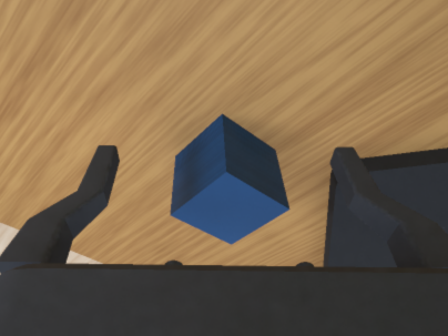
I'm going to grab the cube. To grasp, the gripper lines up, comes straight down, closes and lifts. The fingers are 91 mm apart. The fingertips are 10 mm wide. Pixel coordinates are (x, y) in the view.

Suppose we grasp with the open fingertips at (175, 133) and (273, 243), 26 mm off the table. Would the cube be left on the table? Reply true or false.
false
